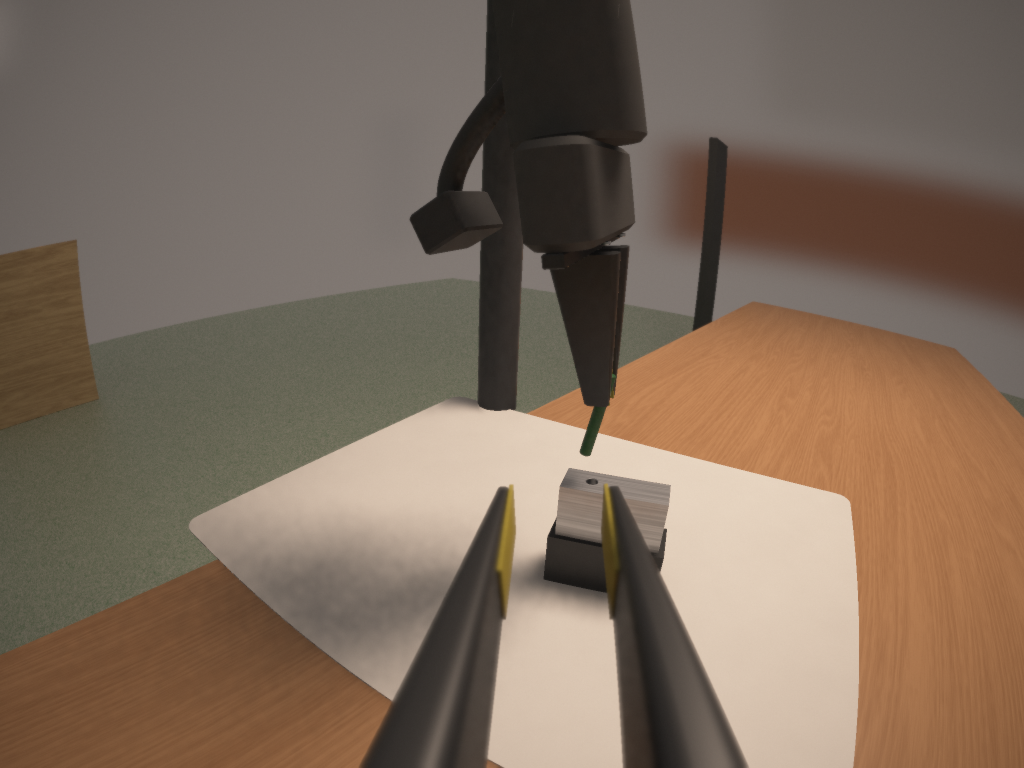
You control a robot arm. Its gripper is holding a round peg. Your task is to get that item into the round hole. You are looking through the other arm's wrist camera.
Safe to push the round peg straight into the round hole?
No. Tilt the round peg's top 11 degrees left and 6 degrees to the near side, pivoting on its leading end. Move the round peg 6 mm right and 1 mm to the near side. Then guide it straight in.

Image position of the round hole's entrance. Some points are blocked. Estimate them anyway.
(592, 481)

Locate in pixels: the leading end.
(584, 454)

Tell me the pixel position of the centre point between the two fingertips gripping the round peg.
(599, 401)

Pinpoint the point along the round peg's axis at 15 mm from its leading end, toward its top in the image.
(592, 429)

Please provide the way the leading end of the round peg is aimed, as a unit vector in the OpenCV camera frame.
[-0.25, 0.93, 0.27]

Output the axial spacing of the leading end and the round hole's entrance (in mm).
16

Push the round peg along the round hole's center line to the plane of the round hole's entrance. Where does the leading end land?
(581, 479)
